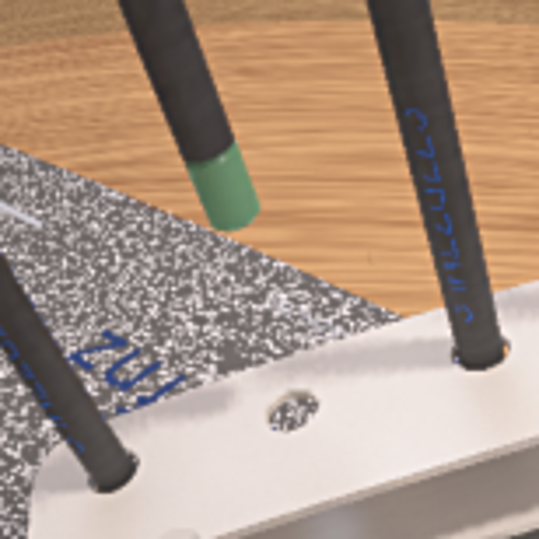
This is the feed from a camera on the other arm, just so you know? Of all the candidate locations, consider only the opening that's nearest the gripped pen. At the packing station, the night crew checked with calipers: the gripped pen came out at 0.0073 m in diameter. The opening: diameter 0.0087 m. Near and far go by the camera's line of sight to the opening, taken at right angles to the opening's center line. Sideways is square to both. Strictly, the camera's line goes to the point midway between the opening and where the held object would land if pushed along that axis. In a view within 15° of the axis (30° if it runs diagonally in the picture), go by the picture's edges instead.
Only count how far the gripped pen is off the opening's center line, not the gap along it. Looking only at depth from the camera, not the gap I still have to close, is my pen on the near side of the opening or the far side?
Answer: It's on the far side.

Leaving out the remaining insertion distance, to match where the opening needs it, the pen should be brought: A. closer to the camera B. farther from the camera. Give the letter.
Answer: A

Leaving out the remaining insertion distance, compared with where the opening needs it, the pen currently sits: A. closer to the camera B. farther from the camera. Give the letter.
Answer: B

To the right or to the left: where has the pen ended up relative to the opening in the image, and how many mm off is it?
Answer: To the right, 3.8 mm

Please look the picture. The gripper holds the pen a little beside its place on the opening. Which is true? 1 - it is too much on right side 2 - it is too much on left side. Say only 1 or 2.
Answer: 1

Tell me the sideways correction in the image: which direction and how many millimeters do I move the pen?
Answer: Left, 3.8 mm
